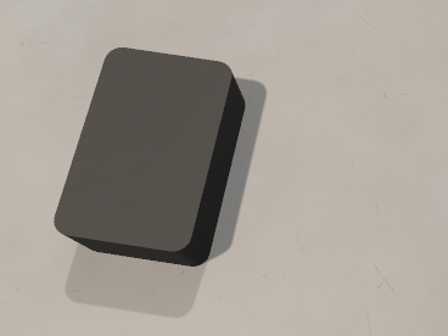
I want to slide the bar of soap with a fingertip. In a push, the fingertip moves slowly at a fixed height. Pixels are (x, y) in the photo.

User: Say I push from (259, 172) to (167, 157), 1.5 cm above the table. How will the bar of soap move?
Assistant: It slides along with almost no turn.
